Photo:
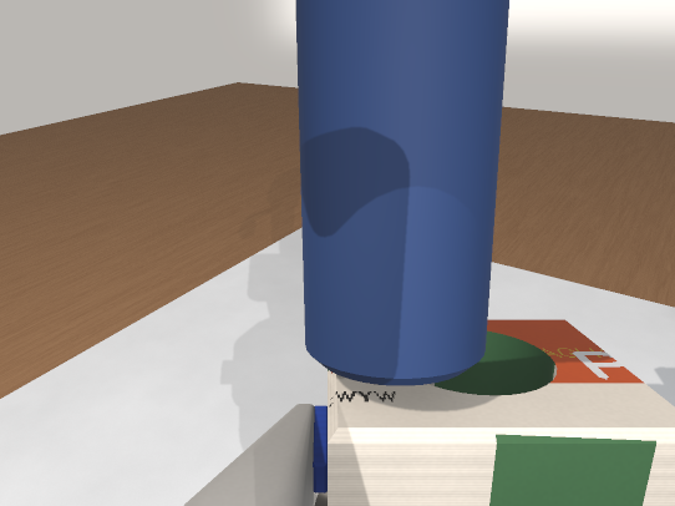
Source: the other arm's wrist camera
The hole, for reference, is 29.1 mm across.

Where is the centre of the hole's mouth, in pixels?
[470, 356]

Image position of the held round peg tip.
[393, 354]

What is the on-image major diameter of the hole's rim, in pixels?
167 px

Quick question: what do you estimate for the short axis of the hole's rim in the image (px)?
64 px

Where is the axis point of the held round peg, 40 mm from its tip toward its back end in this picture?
[398, 88]

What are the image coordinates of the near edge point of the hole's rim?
[474, 394]

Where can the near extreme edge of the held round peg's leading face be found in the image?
[384, 385]

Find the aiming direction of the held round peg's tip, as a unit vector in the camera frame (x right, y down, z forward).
[0.02, 0.96, 0.26]

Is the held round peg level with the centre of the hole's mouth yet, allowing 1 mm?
No

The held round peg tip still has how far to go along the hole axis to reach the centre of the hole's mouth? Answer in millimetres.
5.0 mm

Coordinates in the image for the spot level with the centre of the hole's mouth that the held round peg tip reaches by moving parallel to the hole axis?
[392, 381]

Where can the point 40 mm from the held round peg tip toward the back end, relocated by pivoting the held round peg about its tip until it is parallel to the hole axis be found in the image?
[404, 87]

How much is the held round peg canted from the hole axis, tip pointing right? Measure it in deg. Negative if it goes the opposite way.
1.5

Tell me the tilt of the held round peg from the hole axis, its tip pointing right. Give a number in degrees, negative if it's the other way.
1.5

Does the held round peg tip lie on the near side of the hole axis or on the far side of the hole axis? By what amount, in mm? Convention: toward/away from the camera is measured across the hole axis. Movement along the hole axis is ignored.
Near side, 13.1 mm

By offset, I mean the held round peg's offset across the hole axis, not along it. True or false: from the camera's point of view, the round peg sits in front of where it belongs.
True

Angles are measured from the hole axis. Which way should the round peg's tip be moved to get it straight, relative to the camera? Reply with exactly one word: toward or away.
away

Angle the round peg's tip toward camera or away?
away
